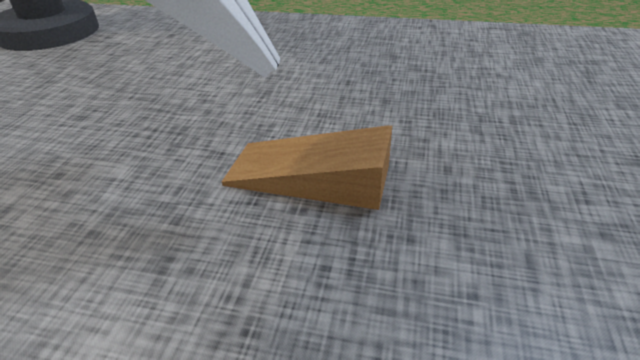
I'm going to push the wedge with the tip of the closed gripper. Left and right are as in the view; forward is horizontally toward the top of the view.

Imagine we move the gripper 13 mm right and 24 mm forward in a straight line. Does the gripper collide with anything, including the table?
No.
